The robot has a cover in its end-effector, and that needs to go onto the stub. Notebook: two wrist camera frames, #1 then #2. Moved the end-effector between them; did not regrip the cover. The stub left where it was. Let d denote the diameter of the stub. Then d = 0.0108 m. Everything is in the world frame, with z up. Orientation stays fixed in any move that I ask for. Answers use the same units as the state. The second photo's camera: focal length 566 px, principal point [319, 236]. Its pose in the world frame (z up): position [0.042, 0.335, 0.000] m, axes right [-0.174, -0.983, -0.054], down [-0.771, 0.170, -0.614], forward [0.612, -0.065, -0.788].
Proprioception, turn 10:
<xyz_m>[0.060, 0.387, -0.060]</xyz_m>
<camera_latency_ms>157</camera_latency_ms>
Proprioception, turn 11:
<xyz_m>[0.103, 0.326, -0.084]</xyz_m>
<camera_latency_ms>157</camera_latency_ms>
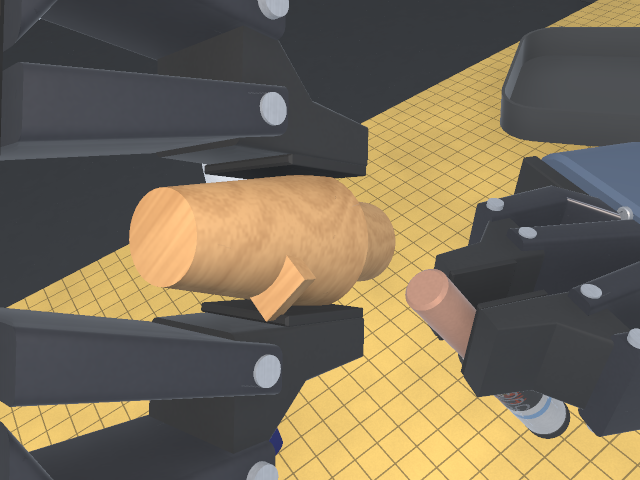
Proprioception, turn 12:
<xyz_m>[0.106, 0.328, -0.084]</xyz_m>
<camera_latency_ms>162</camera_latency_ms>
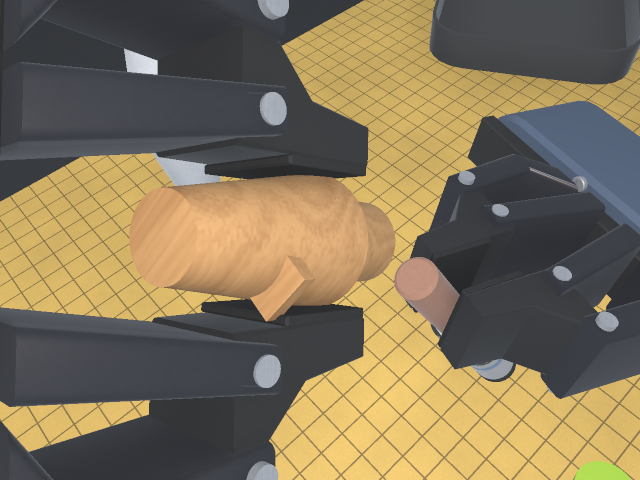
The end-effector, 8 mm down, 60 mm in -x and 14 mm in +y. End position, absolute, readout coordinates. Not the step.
[0.046, 0.342, -0.092]

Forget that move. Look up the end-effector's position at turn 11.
[0.103, 0.326, -0.084]
